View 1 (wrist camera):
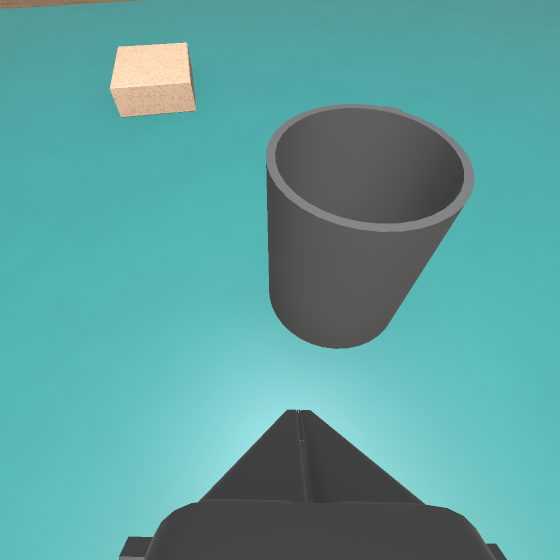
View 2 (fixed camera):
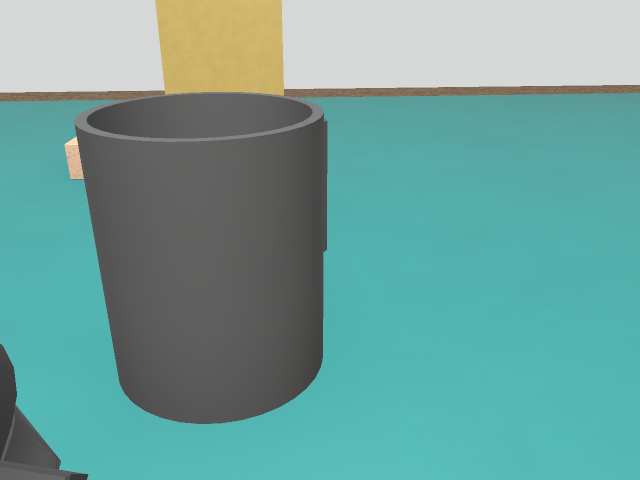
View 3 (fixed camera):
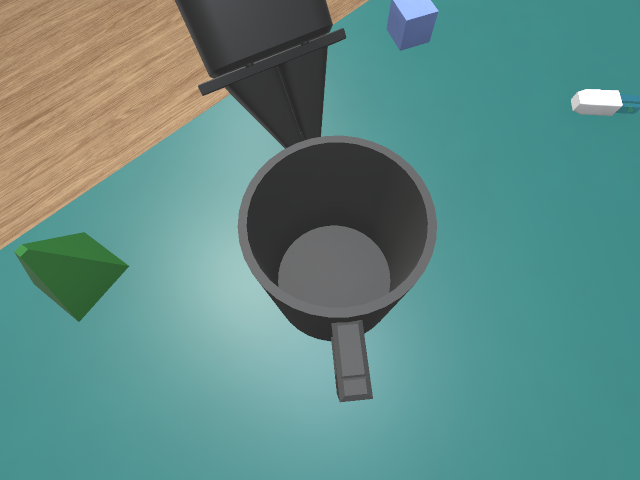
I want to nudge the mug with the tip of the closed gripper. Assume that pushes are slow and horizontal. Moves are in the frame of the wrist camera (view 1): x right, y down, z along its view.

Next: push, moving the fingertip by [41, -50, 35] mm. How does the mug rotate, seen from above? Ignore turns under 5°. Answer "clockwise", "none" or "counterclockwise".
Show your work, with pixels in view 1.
The push goes from [298, 425] to [367, 308].
In view 1, it goes mostly up.
The center of mass is at [346, 238]. Projected to the push's height, it's at [337, 272].
The push's line passes right of the center of mass.
Pushing up, right of the center of mass, turns it counterclockwise.
Answer: counterclockwise
